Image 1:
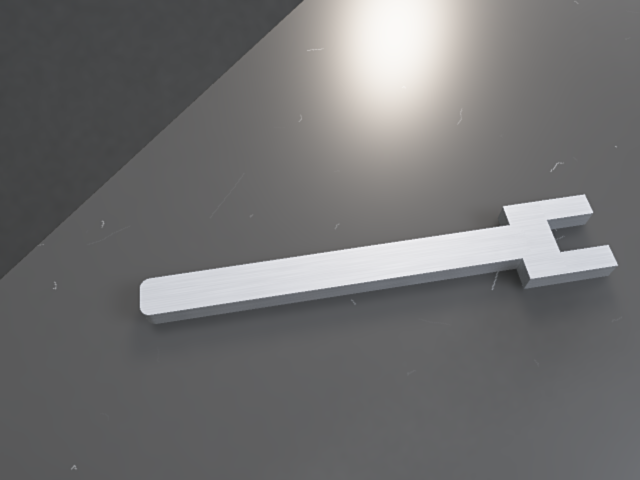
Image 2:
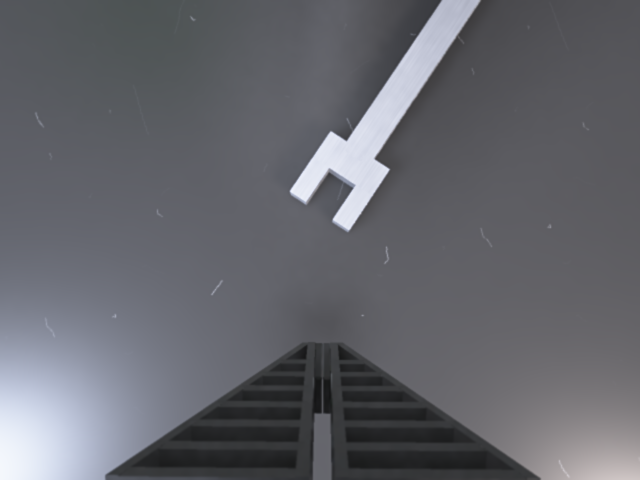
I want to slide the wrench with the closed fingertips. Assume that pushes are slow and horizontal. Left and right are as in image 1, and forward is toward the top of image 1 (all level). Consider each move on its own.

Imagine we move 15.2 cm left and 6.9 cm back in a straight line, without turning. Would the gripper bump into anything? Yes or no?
No

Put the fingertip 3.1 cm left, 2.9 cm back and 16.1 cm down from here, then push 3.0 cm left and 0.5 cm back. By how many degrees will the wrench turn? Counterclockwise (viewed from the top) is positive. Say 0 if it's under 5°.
0

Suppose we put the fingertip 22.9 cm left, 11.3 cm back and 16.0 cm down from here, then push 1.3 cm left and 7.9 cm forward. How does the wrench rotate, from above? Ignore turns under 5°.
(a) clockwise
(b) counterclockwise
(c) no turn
a

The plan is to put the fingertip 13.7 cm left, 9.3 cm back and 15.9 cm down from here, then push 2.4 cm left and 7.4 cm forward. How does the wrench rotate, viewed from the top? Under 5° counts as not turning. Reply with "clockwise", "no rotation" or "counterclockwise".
counterclockwise

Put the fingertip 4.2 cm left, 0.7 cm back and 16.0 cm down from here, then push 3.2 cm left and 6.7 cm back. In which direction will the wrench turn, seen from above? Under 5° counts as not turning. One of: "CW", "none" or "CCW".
CW

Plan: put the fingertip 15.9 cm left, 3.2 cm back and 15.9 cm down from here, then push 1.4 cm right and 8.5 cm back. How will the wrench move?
It slides, and turns clockwise by about 25° (seen from above).

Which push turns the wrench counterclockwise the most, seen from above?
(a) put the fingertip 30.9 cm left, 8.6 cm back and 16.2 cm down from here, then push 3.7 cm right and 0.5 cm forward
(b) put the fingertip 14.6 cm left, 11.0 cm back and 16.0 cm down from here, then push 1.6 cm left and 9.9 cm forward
(b)

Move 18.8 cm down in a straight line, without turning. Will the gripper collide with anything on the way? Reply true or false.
true

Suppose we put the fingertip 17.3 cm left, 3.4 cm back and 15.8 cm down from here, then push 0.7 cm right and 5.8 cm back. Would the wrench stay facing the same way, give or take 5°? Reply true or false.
false

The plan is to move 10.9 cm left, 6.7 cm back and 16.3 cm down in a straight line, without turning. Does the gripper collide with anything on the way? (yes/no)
yes

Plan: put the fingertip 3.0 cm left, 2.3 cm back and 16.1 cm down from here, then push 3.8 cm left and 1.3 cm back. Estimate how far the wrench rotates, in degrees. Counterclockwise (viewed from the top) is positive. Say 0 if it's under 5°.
0

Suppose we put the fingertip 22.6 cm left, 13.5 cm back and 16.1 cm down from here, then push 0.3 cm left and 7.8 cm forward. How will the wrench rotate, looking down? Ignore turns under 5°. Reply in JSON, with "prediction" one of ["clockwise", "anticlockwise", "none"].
{"prediction": "clockwise"}

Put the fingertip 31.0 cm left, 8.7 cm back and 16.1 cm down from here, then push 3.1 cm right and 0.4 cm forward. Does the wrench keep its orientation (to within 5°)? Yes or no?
Yes
